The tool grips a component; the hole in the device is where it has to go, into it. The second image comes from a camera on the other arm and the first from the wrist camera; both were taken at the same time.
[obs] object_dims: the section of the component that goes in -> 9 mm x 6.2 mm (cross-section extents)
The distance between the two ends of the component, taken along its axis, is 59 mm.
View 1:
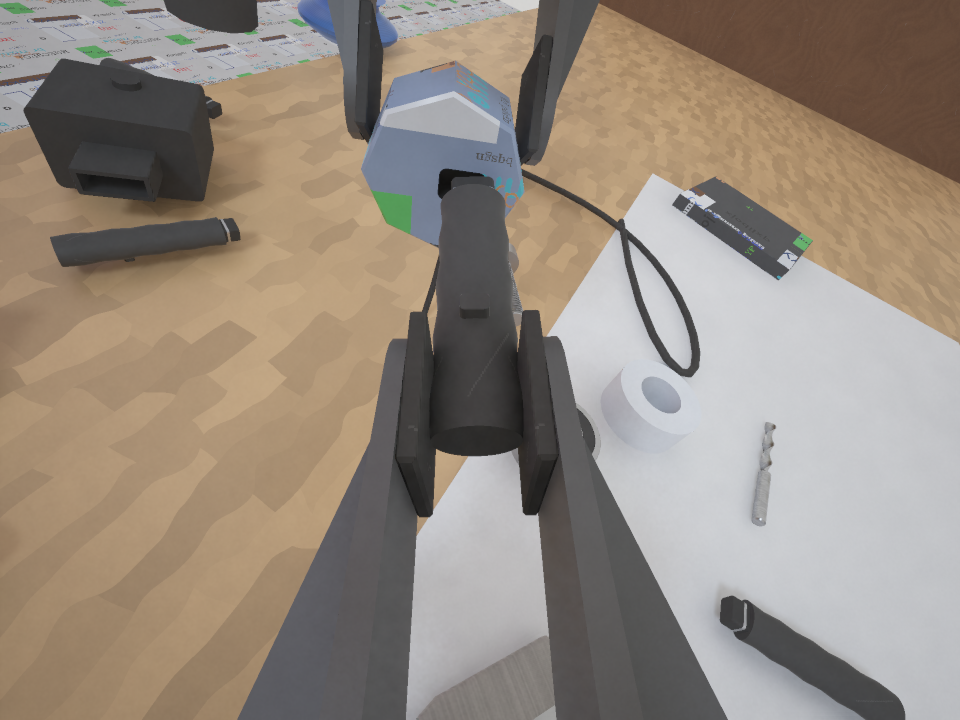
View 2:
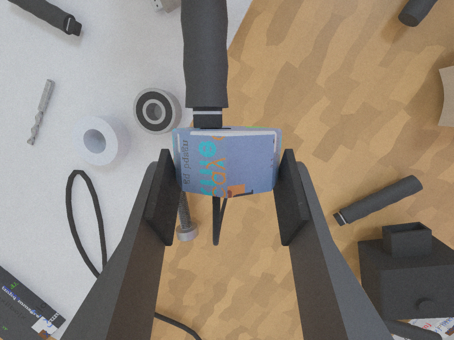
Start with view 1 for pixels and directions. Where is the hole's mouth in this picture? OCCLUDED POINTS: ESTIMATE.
[461, 186]

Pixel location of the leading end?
[472, 189]

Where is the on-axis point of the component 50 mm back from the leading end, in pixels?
[475, 383]

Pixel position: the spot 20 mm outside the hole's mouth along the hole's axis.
[460, 244]

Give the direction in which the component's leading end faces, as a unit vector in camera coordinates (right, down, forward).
[-0.02, -0.81, 0.59]

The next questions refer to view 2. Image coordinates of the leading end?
[207, 127]

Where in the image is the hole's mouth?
[215, 128]

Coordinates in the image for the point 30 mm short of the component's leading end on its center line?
[204, 20]

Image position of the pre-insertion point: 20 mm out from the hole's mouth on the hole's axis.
[214, 59]

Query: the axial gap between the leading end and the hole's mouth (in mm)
0 mm

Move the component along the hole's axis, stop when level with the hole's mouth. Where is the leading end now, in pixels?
[207, 128]

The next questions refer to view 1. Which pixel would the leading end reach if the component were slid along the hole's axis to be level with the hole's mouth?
[472, 188]

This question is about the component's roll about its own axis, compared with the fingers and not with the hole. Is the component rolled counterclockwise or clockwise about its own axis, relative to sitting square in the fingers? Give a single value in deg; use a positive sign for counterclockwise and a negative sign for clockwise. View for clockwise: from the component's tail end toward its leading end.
0.0

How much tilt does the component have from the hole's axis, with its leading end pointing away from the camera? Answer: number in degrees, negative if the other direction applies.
-2.0

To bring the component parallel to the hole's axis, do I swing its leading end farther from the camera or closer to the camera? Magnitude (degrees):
farther, 2.0 degrees

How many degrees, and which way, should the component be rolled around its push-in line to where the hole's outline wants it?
9.2° clockwise.

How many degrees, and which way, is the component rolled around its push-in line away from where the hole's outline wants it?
9.2° counterclockwise.
